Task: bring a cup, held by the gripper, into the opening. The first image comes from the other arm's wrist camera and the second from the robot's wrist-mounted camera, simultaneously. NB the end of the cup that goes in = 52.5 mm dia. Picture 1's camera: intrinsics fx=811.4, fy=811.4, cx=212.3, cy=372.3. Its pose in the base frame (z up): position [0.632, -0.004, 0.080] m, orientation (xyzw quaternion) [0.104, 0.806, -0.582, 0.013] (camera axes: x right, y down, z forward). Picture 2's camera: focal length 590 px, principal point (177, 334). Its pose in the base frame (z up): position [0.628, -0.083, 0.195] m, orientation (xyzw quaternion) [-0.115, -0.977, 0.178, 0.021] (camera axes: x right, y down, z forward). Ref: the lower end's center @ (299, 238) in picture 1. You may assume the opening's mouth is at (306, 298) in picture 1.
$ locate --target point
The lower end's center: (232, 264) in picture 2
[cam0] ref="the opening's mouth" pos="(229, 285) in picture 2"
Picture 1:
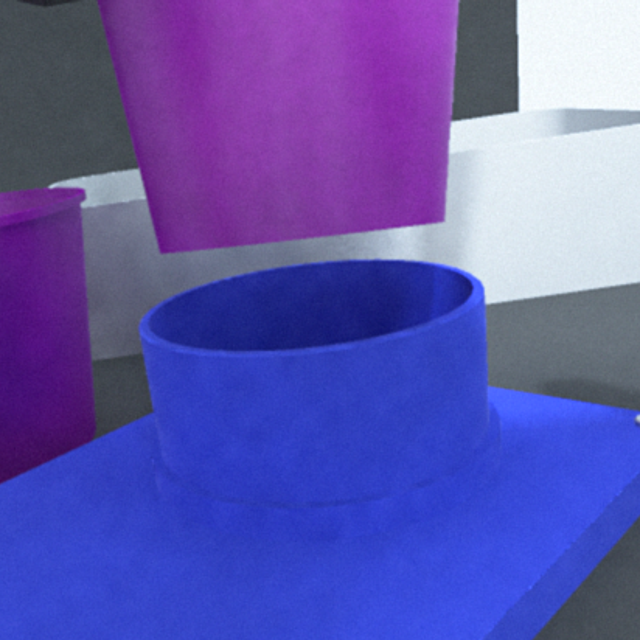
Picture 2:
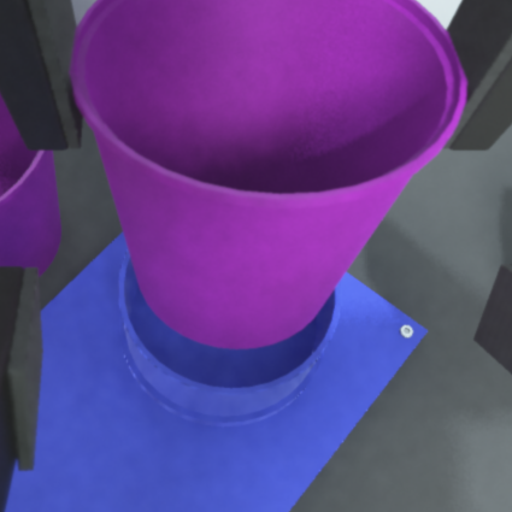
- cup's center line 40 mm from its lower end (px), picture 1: (278, 13)
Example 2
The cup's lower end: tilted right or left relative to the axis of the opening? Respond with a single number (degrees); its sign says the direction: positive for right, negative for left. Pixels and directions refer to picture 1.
-1
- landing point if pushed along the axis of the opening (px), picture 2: (229, 282)
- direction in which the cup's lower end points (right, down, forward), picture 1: [0.11, 0.98, 0.16]
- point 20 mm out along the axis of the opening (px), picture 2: (236, 252)
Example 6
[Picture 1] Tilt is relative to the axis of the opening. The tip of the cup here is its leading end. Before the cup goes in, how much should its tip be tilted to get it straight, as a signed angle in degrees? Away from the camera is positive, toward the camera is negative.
+10°
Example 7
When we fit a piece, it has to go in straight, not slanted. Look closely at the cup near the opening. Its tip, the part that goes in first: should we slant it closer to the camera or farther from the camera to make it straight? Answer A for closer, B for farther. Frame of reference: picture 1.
B
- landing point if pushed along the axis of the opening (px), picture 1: (305, 297)
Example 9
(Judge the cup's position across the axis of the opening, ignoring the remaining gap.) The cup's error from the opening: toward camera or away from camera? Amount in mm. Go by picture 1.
Away from camera, 1.0 mm.
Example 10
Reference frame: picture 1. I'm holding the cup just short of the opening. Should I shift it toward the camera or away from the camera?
I should shift it toward the camera.
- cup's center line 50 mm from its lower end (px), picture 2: (257, 110)
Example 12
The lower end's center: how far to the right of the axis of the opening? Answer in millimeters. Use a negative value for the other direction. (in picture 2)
-0.2
